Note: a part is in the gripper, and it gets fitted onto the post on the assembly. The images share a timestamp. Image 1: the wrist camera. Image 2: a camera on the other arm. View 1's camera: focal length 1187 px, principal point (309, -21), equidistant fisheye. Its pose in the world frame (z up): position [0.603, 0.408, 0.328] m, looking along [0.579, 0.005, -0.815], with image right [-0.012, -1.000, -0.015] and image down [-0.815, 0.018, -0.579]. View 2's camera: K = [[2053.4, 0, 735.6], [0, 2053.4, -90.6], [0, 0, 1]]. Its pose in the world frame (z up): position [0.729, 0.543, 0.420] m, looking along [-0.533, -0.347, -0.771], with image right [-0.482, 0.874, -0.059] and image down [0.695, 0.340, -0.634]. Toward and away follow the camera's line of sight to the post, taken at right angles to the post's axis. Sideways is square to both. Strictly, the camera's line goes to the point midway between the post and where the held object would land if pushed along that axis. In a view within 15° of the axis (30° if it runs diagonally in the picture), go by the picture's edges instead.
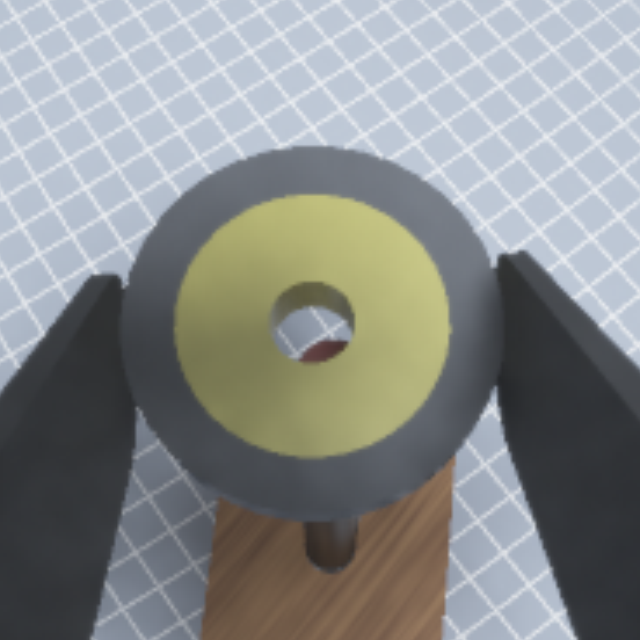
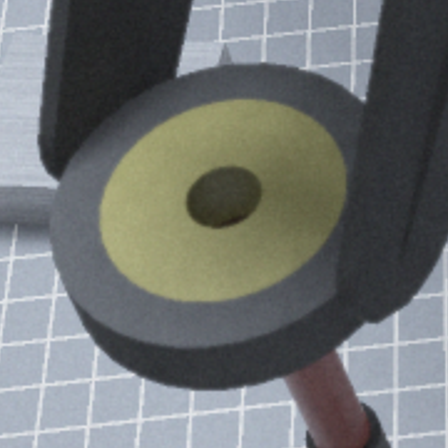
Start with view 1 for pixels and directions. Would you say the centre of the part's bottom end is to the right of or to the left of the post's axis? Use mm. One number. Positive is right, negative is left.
-2.3
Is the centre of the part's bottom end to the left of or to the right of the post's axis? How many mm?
left, 2.3 mm
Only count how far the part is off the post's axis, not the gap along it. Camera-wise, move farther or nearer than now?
Nearer
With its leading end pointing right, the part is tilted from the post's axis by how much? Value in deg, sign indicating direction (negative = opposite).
0
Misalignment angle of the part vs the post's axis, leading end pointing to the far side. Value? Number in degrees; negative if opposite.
+4
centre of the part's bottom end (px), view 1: (313, 345)
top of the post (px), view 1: (332, 372)
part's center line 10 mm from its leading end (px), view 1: (312, 324)
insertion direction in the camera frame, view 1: [0.01, 0.58, 0.82]
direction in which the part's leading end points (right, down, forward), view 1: [0.02, 0.52, 0.85]
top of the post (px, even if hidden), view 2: (244, 227)
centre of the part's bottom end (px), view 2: (241, 245)
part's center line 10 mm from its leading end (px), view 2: (225, 201)
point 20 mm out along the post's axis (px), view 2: (205, 144)
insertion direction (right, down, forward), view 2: [0.06, 0.63, 0.77]
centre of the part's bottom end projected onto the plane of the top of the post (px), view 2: (244, 252)
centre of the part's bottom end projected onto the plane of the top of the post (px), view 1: (313, 349)
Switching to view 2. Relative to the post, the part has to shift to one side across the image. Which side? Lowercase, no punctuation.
right
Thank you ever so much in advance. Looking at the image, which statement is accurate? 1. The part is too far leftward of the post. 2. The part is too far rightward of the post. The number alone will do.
1
